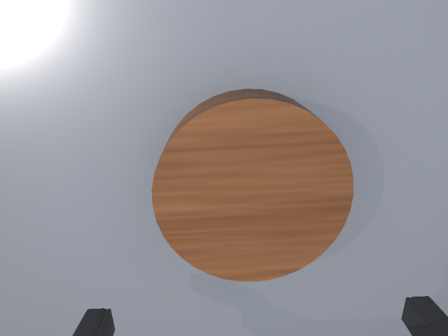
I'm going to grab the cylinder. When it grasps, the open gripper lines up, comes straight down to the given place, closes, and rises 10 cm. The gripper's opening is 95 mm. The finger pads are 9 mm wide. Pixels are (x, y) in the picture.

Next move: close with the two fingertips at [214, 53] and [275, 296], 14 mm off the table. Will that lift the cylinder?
Yes
